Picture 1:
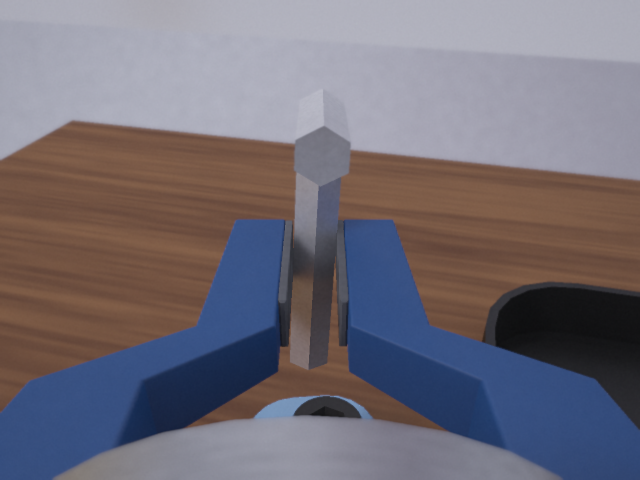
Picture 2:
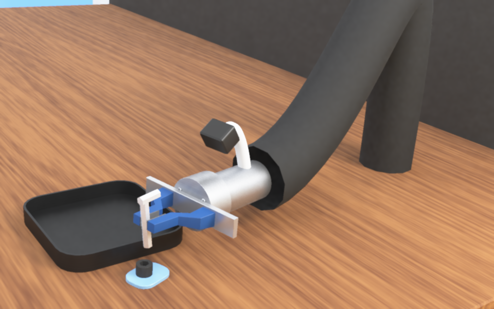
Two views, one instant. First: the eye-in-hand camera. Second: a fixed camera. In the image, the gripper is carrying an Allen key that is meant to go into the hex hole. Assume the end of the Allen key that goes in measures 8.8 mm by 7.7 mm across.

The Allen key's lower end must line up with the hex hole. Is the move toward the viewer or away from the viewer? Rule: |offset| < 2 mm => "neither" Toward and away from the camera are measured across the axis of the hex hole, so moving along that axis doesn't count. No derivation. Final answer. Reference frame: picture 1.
neither
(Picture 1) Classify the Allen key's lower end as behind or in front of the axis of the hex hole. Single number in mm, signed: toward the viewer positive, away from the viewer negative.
0.5
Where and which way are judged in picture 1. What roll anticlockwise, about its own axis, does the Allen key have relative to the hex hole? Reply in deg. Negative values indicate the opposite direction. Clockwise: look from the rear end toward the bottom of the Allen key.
-6
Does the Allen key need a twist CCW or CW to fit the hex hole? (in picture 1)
It needs a 6° twist CCW.
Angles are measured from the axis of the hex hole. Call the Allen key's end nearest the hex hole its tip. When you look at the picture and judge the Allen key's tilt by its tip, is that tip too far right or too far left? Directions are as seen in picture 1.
The tip is too far left.
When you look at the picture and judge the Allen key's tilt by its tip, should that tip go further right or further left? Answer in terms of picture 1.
The tip should go further right.
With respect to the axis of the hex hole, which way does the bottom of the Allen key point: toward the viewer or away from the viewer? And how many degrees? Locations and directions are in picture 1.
toward, 4°
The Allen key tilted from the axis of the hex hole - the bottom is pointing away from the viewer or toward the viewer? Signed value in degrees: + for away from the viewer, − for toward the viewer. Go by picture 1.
-4
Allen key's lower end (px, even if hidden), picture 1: (308, 357)
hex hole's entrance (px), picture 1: (327, 422)
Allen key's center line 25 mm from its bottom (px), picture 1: (314, 253)
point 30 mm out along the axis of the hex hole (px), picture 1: (329, 322)
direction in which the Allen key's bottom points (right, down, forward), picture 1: [-0.05, 0.88, 0.47]
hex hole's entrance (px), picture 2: (144, 263)
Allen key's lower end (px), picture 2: (147, 246)
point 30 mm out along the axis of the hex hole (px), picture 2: (144, 236)
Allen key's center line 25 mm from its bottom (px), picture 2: (145, 223)
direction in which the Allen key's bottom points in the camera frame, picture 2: [0.01, 0.92, 0.39]
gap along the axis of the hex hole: 20.7 mm
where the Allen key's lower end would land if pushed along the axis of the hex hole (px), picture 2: (147, 264)
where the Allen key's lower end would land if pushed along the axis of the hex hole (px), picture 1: (308, 424)
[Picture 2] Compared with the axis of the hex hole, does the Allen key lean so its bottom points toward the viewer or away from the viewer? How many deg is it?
away, 1°
